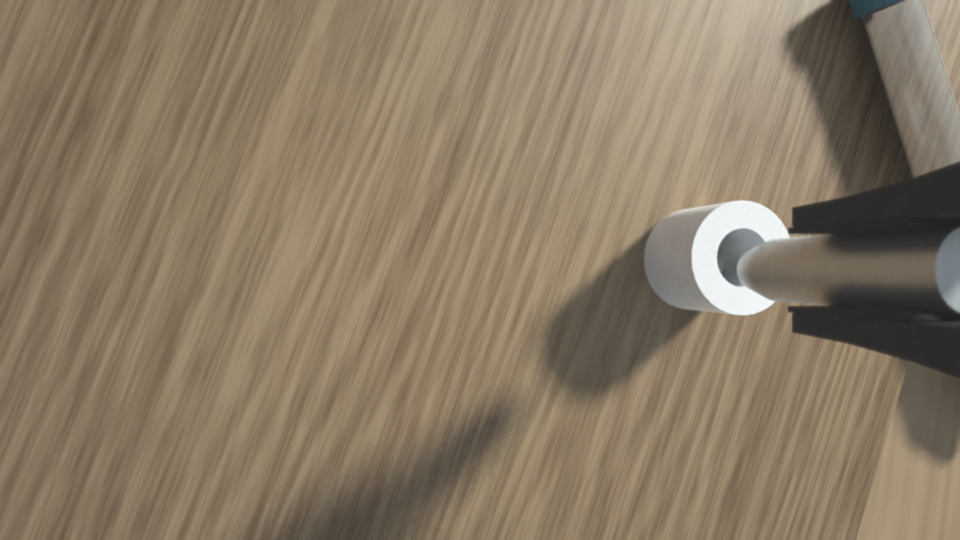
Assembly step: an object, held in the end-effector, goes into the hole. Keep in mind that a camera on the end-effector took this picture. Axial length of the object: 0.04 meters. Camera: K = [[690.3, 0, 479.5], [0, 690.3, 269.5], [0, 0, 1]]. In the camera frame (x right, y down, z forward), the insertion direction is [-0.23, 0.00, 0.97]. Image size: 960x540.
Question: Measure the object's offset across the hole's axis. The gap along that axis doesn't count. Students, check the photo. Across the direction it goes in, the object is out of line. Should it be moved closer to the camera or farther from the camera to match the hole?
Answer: Farther
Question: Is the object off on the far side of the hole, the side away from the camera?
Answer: No
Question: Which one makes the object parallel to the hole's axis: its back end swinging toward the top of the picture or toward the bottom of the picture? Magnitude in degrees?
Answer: 0.0°
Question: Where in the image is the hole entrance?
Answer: [743, 257]
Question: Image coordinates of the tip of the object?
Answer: [754, 269]
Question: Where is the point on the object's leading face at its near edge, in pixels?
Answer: [737, 270]
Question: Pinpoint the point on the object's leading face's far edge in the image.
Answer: [772, 269]
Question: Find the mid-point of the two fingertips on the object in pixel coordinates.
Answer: [832, 269]
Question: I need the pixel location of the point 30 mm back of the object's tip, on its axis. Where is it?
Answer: [898, 269]
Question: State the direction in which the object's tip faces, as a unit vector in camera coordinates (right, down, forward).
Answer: [-0.23, 0.00, 0.97]
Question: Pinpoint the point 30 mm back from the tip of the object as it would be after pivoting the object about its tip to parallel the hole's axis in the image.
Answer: [898, 269]
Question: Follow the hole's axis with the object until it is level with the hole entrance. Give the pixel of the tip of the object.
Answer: [722, 269]
